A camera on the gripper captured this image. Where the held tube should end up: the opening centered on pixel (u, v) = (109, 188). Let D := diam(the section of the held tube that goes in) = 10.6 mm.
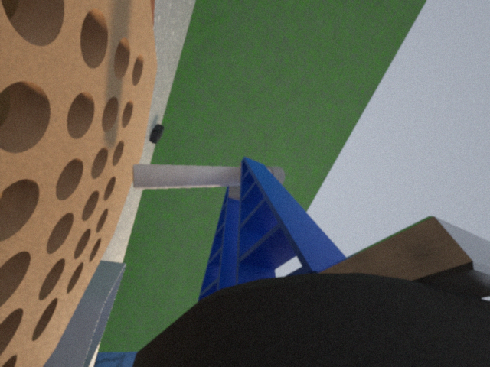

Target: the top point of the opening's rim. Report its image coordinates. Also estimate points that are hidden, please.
(114, 176)

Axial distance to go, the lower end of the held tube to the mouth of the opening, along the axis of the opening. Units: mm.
8.2 mm

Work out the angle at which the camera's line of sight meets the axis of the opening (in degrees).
76.6°

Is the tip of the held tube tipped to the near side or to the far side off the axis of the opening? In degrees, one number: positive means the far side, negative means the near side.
-11.4

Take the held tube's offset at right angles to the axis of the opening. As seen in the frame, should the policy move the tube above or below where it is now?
Below

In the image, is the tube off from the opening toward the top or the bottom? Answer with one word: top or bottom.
top

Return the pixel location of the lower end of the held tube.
(133, 176)

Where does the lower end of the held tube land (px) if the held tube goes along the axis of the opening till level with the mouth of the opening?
(110, 170)

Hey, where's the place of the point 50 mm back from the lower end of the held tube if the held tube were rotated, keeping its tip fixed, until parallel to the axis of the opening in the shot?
(241, 206)

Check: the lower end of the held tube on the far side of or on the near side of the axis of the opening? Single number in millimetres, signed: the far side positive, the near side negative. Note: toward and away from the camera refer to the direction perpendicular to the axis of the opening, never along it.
-8.1

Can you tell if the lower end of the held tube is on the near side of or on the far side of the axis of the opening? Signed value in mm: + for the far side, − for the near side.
-8.1

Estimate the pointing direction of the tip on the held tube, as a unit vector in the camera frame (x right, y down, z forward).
[-0.84, 0.02, -0.54]

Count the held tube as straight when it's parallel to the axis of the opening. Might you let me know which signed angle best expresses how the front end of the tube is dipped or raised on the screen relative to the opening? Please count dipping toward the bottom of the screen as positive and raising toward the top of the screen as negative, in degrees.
+18.3°

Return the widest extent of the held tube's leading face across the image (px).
23 px

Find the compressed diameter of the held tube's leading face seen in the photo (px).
1 px

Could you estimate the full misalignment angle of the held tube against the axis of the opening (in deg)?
21.5°
